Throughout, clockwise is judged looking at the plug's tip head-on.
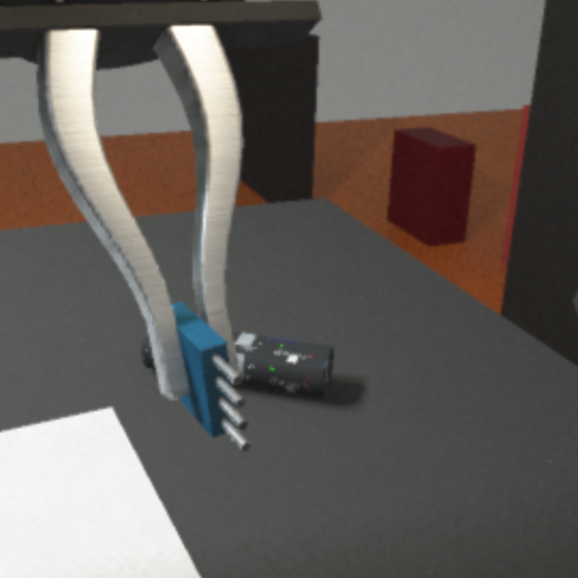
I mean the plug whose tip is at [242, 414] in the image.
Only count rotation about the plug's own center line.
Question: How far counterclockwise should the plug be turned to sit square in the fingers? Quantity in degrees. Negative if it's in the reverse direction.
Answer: -5
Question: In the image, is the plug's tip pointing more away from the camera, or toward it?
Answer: Toward
